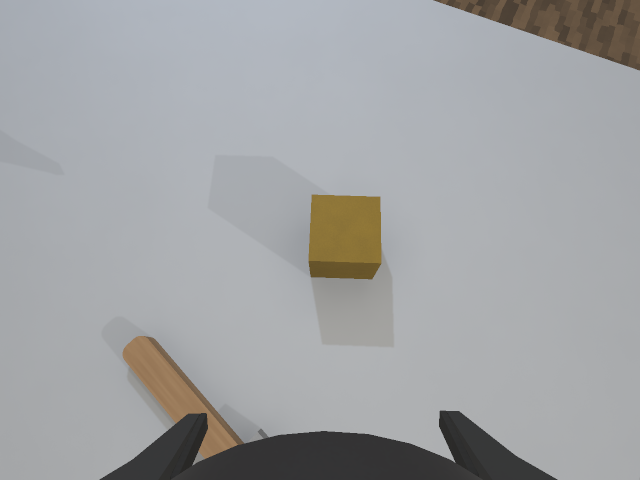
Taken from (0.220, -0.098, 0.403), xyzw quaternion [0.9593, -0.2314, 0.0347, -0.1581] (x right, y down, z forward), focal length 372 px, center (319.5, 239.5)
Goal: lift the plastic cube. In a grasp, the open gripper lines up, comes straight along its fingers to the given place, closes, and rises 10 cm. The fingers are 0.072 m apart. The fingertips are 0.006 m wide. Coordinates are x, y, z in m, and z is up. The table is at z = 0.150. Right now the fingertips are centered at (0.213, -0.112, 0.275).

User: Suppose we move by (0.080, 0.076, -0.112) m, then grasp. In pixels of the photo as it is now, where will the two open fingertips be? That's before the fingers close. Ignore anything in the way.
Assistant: (323, 229) and (428, 228)

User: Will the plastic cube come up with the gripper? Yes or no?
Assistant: No
